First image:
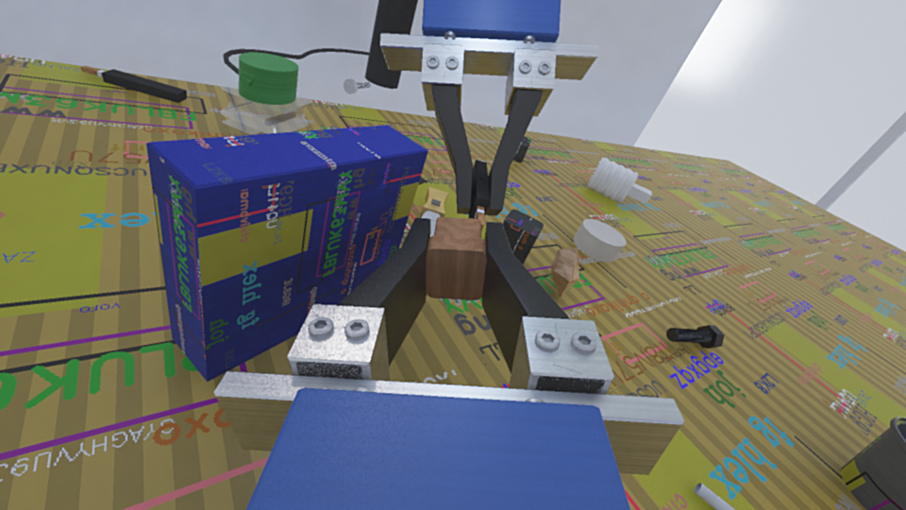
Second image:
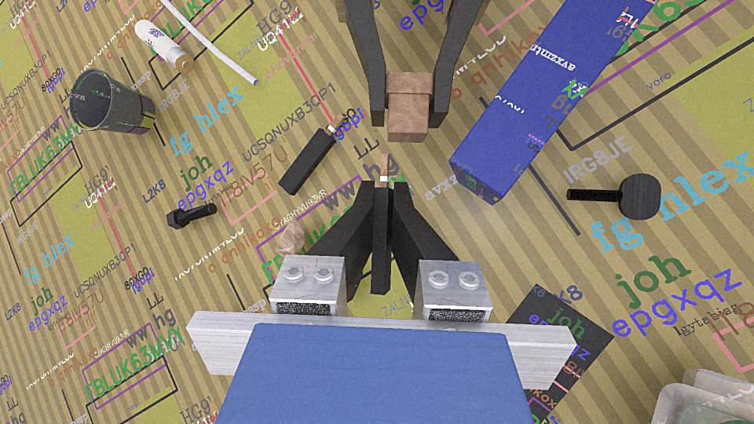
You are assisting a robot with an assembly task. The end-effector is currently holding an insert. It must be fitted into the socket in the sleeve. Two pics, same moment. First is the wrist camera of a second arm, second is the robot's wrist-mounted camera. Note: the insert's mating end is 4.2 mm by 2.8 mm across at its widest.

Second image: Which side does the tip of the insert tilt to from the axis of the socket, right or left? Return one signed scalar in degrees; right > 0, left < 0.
0.0
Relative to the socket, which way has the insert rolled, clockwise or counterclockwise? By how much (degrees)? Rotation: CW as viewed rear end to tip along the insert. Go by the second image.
Counterclockwise, 13.2 degrees
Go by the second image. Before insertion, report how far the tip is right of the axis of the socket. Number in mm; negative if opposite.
-8.7
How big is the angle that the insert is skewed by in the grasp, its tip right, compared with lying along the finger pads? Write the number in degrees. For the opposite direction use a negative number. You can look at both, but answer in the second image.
0.0
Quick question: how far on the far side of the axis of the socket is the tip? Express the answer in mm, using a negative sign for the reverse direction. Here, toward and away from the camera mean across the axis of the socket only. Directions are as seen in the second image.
-0.8
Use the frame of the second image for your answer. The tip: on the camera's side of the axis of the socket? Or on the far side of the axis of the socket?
Camera's side
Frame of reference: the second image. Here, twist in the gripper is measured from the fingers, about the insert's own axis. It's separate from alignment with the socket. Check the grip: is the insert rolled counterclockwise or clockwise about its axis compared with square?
Counterclockwise
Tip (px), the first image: x=479, y=228
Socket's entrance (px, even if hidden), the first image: x=457, y=237
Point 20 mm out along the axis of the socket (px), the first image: x=458, y=213
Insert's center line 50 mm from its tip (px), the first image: x=478, y=178
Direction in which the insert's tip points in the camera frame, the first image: [-0.04, 0.57, -0.82]
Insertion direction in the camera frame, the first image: [-0.04, 0.57, -0.82]
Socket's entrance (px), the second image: x=406, y=137
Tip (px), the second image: x=385, y=154
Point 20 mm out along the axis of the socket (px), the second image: x=404, y=183
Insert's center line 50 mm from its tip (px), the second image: x=381, y=270
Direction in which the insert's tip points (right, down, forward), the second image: [0.04, -1.00, 0.01]
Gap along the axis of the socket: 7.7 mm
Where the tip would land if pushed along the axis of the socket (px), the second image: x=386, y=137
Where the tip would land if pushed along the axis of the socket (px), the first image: x=480, y=238
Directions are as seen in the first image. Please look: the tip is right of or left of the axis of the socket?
Right
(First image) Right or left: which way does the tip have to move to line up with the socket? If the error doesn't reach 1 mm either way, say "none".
Left
